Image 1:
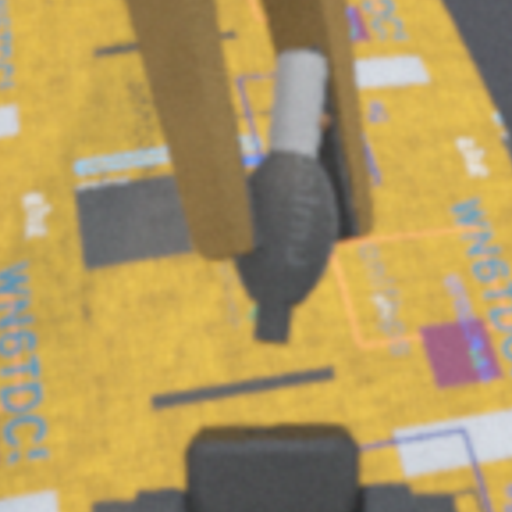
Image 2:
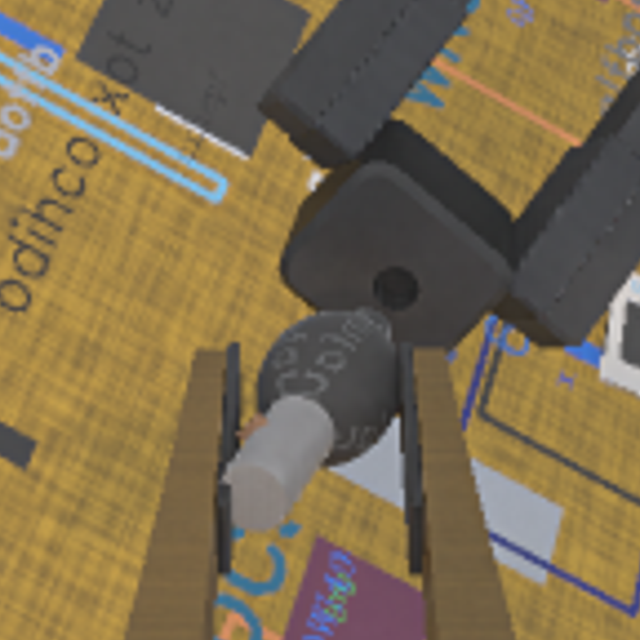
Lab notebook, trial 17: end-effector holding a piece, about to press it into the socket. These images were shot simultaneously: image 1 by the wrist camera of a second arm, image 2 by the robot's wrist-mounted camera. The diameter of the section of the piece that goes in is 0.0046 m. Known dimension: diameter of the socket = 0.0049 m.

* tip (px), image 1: (270, 342)
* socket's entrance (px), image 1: (262, 430)
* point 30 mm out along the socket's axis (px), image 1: (256, 183)
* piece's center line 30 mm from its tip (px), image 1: (296, 109)
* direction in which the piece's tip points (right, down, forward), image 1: [-0.11, 0.99, 0.05]
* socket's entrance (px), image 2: (396, 288)
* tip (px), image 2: (369, 329)
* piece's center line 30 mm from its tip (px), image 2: (277, 462)
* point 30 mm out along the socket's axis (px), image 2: (368, 413)
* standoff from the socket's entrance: 10.7 mm
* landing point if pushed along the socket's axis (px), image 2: (379, 288)
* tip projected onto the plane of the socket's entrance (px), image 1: (272, 429)
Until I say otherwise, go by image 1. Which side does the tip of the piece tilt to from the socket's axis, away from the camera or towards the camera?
towards
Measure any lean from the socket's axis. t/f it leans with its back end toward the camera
false
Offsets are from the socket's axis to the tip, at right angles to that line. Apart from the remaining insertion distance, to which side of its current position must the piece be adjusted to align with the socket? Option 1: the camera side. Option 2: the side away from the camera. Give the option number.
1
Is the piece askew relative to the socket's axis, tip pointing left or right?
left
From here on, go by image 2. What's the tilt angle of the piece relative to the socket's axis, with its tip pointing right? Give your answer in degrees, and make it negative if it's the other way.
10
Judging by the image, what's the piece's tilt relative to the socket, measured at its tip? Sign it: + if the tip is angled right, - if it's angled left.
10°
